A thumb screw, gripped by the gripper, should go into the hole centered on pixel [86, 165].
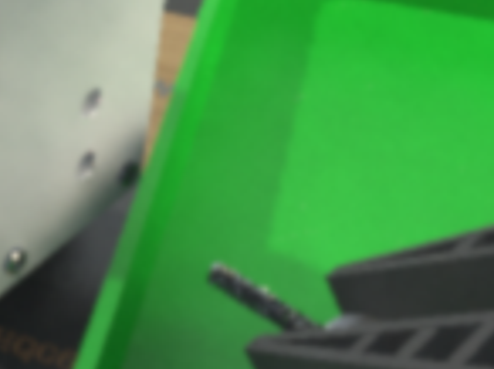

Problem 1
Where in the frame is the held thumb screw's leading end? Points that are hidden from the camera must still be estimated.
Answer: [213, 273]
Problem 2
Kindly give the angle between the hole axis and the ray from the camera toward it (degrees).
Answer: 64
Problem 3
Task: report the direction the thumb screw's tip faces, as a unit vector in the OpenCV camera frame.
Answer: [-0.71, -0.45, 0.55]
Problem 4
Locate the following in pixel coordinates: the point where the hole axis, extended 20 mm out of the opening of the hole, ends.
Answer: [189, 222]
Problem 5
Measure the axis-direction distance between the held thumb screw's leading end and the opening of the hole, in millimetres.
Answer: 24.7
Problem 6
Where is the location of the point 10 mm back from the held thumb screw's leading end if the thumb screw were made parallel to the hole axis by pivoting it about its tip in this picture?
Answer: [268, 304]
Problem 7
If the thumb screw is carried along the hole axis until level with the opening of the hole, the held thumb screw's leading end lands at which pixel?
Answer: [88, 201]
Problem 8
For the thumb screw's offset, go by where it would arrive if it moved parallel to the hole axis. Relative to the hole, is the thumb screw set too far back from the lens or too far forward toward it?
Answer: Too far back from the lens, 7.4 mm.
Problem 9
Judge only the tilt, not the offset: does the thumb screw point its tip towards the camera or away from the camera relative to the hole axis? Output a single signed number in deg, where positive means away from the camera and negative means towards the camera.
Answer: 2
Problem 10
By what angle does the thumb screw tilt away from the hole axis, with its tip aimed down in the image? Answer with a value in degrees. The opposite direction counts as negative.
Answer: -2
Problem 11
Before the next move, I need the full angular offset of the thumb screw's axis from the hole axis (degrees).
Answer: 3
